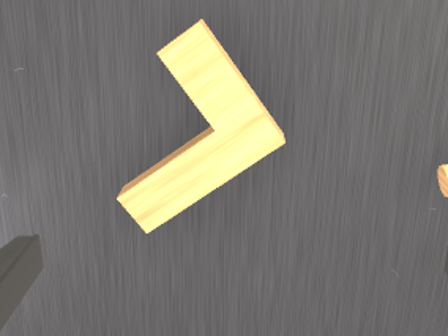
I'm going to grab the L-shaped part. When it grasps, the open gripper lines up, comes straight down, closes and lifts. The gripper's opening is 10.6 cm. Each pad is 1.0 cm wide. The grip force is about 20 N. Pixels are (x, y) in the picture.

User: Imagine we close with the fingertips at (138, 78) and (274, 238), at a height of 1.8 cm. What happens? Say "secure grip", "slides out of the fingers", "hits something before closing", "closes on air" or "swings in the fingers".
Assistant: closes on air
